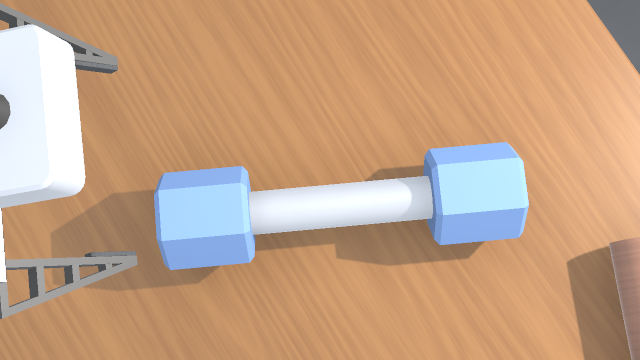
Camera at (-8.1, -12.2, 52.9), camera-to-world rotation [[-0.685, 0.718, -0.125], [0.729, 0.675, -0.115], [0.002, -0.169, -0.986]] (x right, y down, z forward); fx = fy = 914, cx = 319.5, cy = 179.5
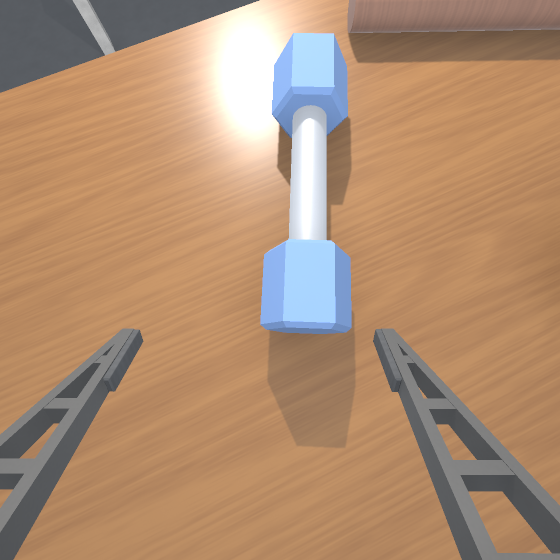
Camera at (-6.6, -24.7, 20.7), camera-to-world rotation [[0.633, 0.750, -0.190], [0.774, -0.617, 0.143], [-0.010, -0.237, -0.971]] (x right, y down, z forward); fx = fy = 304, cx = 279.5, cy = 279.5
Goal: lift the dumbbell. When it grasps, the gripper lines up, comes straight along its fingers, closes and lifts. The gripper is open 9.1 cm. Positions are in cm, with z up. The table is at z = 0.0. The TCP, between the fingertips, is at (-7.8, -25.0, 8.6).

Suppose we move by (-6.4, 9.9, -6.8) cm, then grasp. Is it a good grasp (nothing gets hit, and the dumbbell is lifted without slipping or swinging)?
Yes.

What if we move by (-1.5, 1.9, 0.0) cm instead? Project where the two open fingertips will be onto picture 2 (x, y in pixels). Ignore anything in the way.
(160, 278) and (382, 277)

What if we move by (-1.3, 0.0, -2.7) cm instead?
(153, 317) and (339, 317)
